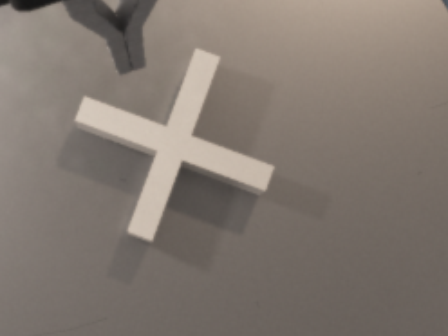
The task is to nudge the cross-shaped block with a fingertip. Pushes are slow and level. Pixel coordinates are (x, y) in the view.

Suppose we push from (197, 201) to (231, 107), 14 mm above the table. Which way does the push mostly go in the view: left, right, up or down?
up

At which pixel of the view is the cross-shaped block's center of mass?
(173, 146)

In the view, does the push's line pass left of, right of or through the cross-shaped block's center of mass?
Right of it

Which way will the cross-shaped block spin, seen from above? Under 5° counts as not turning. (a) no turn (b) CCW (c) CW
b
